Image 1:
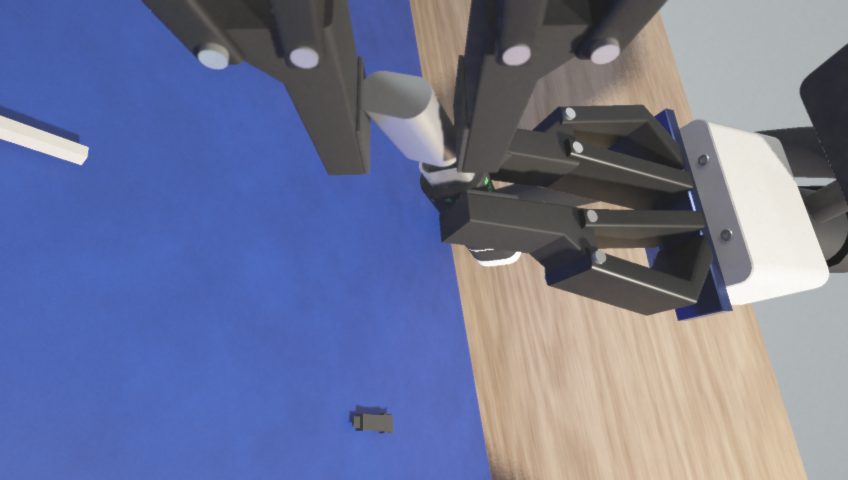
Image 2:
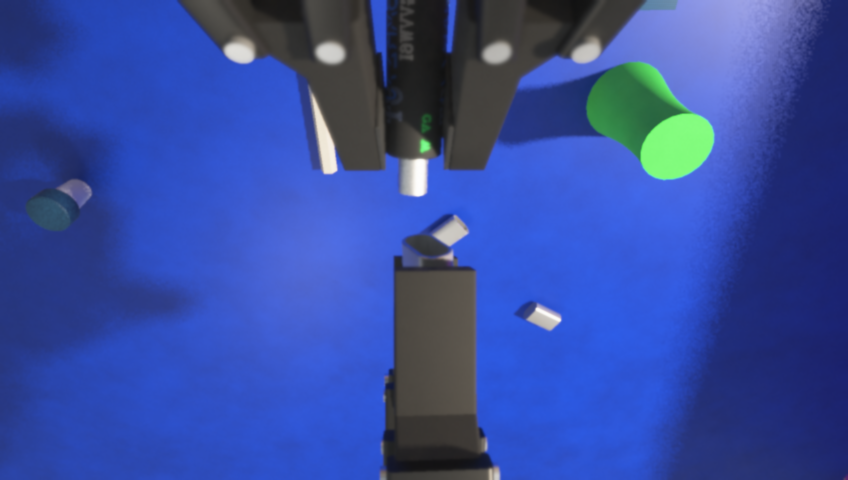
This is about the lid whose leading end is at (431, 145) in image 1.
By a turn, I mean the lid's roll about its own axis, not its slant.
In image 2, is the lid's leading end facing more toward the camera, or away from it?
toward

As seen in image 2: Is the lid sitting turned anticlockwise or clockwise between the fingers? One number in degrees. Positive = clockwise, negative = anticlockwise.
-24
